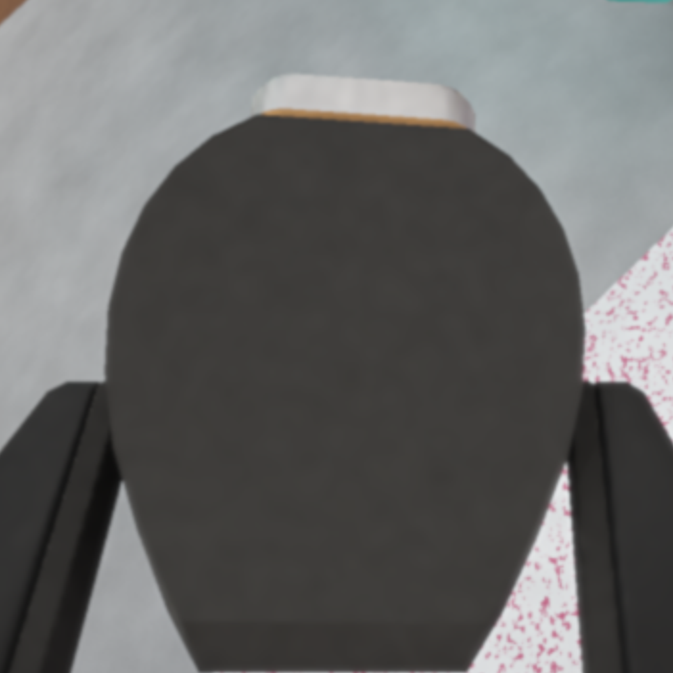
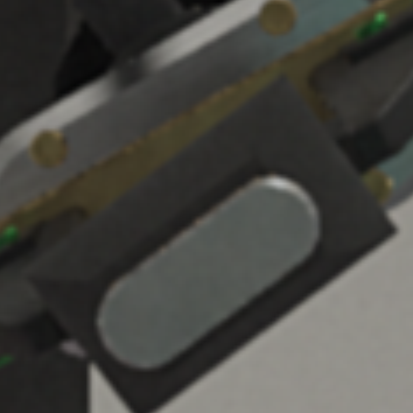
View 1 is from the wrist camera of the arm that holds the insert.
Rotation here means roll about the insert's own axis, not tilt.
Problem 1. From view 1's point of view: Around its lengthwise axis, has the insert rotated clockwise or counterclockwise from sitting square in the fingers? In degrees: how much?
7° clockwise

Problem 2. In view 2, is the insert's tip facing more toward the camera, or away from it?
toward
